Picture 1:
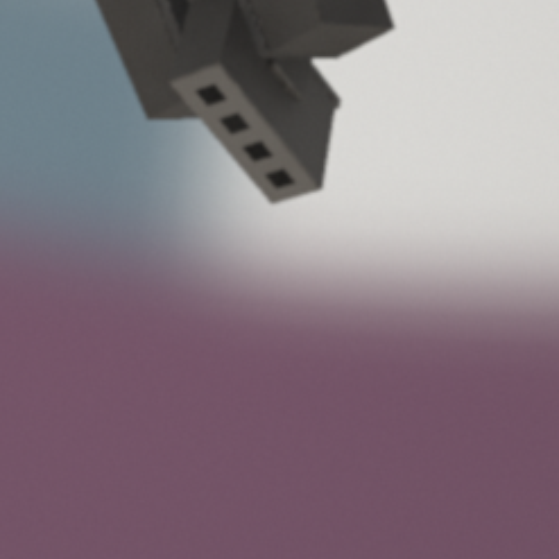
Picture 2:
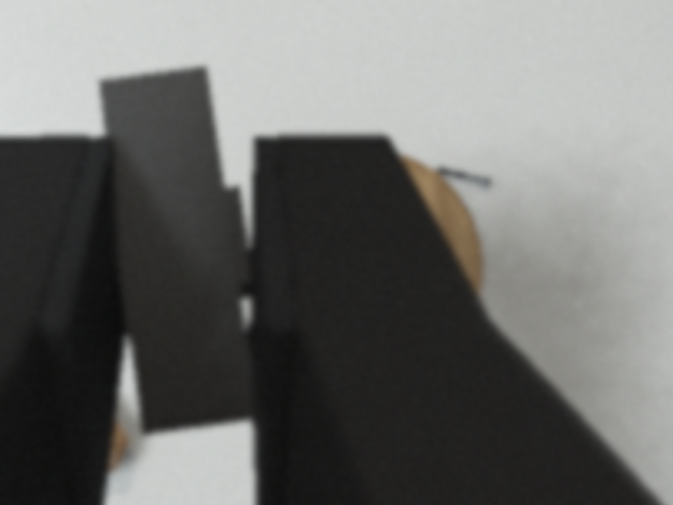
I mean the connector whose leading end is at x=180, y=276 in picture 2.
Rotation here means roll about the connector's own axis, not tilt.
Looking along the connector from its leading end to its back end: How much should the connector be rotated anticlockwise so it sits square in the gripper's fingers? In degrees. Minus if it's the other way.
8
